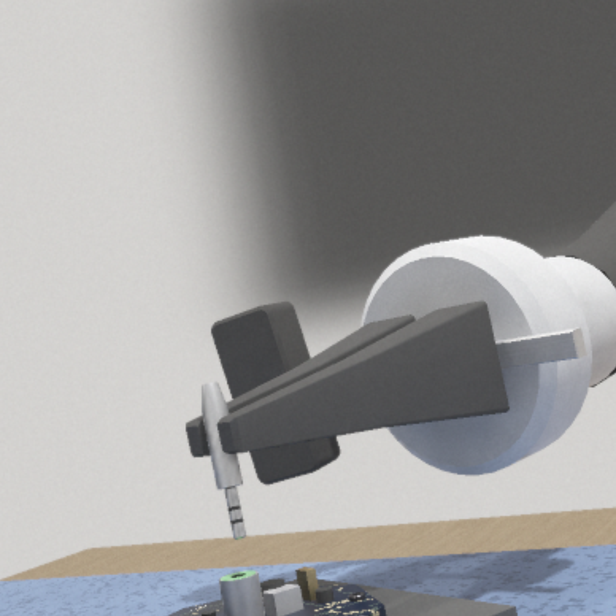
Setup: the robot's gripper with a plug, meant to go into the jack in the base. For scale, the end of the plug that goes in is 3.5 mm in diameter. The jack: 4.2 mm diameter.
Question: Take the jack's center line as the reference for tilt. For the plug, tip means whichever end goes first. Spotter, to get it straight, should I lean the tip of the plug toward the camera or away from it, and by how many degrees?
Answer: Away from the camera, 9°
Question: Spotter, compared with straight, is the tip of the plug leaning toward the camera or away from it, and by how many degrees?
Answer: Toward the camera, 9°
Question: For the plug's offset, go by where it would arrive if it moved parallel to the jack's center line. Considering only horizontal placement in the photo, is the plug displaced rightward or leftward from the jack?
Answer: It's displaced rightward.
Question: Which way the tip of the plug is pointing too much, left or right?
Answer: It points too much to the right.
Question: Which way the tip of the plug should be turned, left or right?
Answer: It should be turned to the left.
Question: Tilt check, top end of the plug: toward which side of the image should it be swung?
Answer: Right
